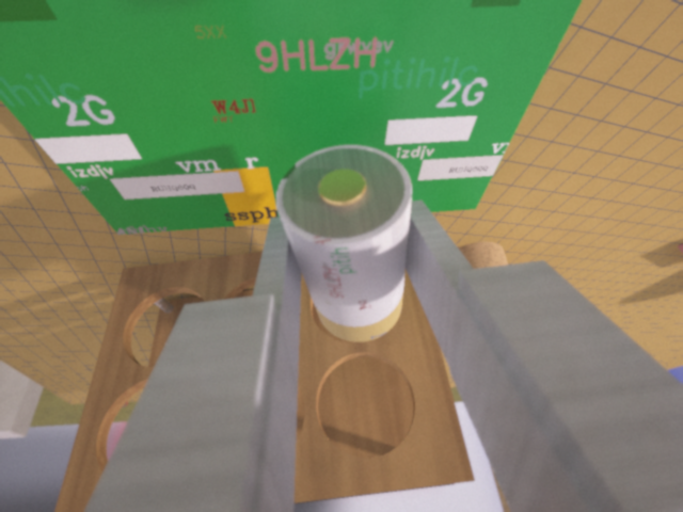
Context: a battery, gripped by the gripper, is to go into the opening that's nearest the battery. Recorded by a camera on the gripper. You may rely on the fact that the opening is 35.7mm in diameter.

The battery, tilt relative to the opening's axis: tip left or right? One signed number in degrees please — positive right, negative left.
2
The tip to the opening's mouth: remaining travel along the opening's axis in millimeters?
12.0 mm
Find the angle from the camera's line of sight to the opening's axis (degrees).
25
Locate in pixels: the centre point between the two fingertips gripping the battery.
(349, 238)
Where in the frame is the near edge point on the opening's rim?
(355, 342)
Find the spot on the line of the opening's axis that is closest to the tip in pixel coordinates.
(350, 288)
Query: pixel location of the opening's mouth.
(352, 301)
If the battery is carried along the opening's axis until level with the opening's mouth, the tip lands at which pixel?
(359, 313)
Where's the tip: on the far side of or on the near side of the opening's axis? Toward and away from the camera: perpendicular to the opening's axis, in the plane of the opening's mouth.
Near side
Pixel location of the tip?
(358, 301)
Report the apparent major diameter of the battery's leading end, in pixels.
85
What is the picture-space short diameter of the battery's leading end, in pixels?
77
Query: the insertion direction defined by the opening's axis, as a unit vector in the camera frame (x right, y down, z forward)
[0.07, 0.54, 0.84]
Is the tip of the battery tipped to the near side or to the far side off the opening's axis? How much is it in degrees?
1° to the near side
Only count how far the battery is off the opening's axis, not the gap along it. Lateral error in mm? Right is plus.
2.8 mm
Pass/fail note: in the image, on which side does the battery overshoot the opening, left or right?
Right
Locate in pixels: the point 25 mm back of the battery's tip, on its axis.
(353, 267)
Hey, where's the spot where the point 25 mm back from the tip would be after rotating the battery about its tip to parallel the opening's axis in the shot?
(357, 268)
